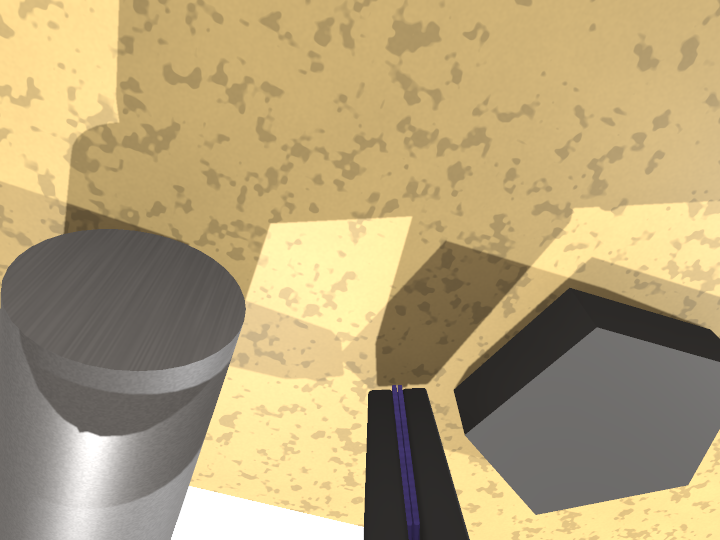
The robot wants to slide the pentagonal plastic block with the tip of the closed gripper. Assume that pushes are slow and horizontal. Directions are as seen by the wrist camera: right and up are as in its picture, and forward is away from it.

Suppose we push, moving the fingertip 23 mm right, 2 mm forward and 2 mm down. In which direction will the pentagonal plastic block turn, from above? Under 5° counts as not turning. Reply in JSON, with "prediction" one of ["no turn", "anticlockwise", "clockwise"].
{"prediction": "no turn"}

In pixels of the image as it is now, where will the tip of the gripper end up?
(496, 415)
